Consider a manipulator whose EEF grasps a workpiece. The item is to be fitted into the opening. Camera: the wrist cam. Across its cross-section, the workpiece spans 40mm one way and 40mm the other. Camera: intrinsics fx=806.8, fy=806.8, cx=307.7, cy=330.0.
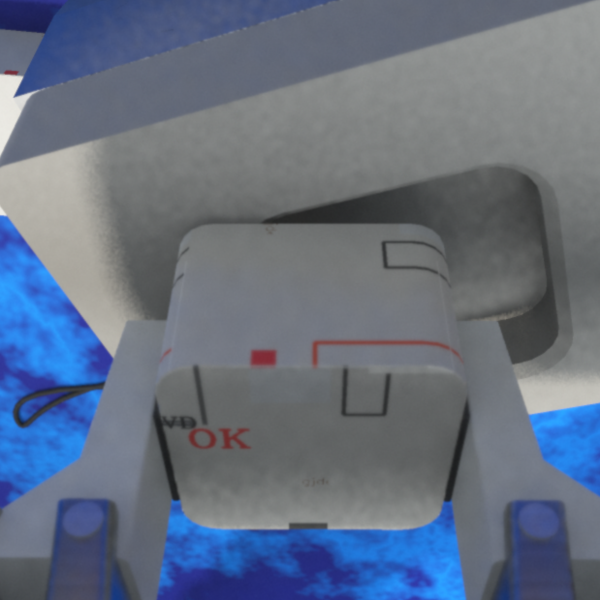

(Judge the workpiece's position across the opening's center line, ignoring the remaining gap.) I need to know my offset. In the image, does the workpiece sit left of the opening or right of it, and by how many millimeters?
Left of it, 17 mm
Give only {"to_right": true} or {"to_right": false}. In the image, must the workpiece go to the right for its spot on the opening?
{"to_right": true}
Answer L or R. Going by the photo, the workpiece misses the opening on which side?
L
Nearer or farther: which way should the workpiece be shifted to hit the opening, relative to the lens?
Nearer
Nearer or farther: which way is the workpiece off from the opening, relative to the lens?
Farther
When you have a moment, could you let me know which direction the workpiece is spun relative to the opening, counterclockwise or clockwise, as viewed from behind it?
Clockwise
